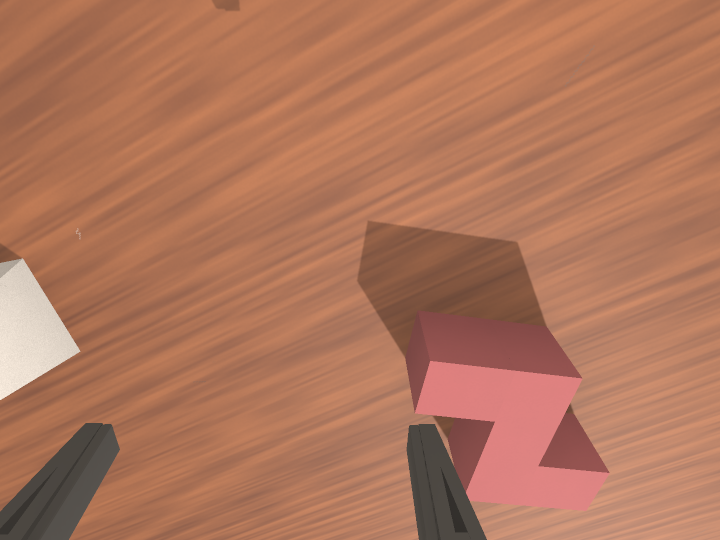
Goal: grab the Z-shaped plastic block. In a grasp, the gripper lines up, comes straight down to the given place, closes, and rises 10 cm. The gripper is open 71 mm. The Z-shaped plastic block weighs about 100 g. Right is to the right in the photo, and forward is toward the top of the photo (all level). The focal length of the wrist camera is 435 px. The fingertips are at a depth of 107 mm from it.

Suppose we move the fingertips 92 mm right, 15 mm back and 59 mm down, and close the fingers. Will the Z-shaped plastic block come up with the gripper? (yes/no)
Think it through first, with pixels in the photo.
Open fingertips: [442, 337] and [624, 338]
Their height above the table: 18 mm
Way in: a finger hits the Z-shaped plastic block at [447, 369].
Answer: no
